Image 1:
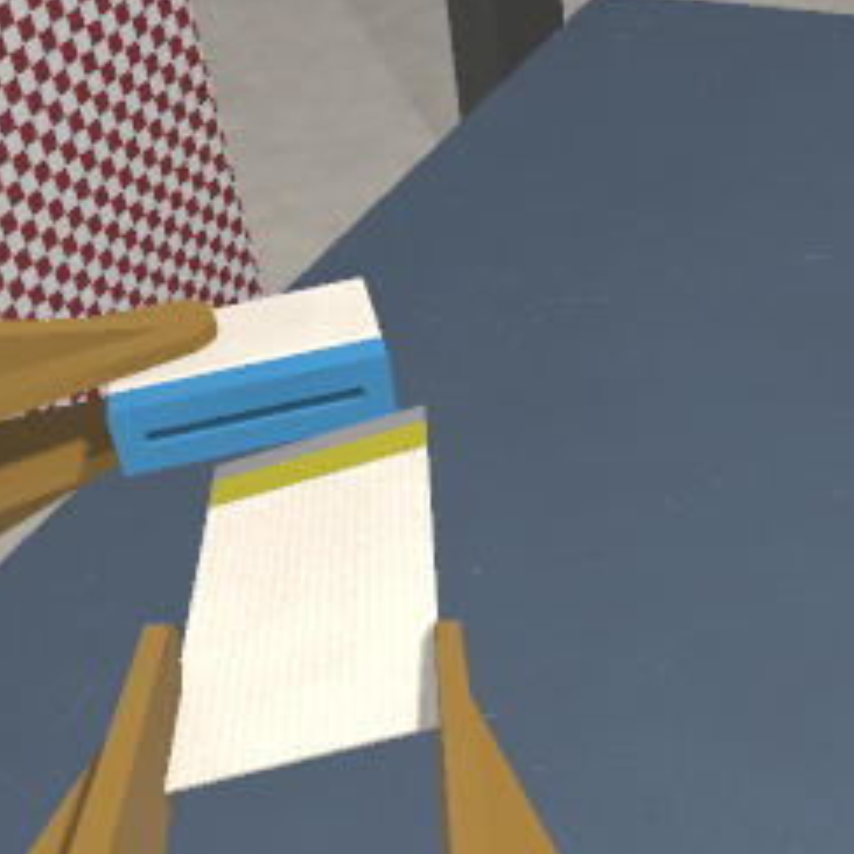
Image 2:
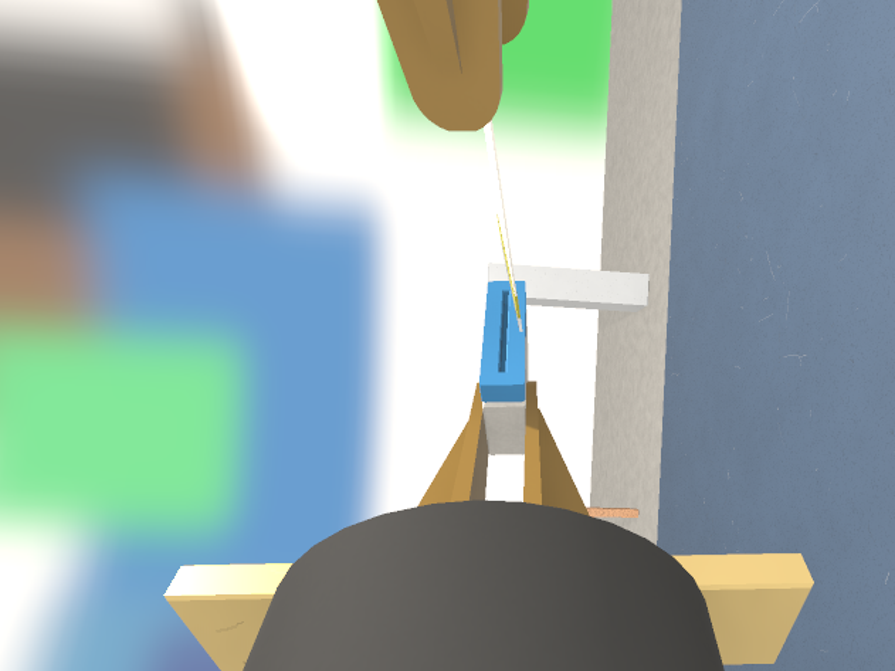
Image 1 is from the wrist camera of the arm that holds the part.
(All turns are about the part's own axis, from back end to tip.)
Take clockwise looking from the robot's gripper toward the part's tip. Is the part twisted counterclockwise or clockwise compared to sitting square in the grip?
Counterclockwise
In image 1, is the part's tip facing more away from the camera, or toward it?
Away
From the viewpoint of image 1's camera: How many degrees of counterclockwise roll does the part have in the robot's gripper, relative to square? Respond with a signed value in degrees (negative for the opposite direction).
17
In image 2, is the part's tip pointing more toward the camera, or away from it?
Away
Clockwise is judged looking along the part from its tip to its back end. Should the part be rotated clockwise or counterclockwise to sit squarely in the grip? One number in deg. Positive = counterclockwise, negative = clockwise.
17
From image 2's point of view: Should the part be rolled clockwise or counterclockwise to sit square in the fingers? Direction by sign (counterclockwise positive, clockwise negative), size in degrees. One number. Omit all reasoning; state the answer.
-17
